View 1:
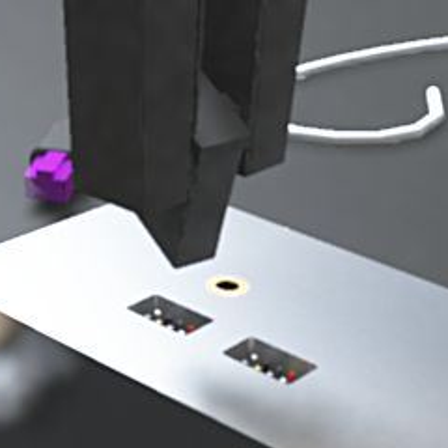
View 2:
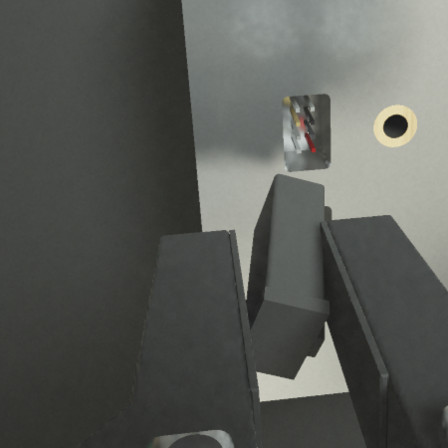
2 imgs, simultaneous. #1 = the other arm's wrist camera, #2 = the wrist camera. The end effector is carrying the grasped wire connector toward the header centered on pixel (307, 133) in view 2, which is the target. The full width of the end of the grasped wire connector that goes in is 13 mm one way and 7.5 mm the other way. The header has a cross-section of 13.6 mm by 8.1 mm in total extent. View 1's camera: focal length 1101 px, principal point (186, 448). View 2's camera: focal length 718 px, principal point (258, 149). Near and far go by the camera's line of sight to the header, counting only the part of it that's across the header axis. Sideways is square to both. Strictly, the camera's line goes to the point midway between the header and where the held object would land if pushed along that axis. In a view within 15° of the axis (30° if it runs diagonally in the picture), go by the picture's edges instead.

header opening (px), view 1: (169, 314)
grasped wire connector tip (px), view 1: (174, 236)
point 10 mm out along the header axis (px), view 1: (172, 258)
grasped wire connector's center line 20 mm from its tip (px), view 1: (196, 129)
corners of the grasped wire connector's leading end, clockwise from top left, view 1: (132, 213), (175, 202), (217, 259), (173, 272)
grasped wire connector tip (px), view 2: (288, 208)
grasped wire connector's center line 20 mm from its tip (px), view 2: (281, 318)
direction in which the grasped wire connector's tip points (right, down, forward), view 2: [0.08, -0.63, 0.77]
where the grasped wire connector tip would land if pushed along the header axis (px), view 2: (274, 164)
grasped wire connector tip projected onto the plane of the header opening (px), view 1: (169, 336)
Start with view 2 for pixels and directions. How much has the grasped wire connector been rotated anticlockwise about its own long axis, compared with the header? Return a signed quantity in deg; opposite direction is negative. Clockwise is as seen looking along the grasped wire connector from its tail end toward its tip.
-17.6
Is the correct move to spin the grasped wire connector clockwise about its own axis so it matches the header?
no
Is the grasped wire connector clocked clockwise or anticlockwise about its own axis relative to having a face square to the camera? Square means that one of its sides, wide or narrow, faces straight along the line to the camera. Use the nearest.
clockwise
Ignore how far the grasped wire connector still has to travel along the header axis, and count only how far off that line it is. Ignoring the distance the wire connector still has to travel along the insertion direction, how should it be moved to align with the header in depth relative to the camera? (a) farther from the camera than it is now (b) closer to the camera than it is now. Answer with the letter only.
b
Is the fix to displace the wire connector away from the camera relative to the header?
No
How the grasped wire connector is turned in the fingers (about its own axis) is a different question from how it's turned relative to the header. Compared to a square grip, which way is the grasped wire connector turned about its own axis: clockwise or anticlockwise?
clockwise
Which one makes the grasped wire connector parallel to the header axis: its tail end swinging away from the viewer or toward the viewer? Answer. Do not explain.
toward
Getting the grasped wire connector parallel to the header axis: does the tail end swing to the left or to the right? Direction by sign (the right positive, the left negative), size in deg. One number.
15.5
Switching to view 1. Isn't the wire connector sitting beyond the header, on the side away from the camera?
No
